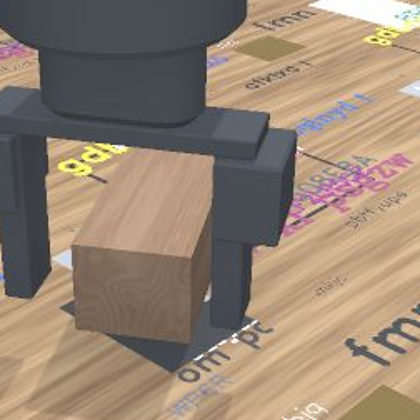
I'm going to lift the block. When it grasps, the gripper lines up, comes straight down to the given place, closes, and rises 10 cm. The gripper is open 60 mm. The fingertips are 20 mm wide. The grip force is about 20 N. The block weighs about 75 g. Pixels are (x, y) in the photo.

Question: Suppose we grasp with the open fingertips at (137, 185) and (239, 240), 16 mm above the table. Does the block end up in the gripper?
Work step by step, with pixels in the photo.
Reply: Way in: a finger hits the block at (129, 146).
Answer: No.
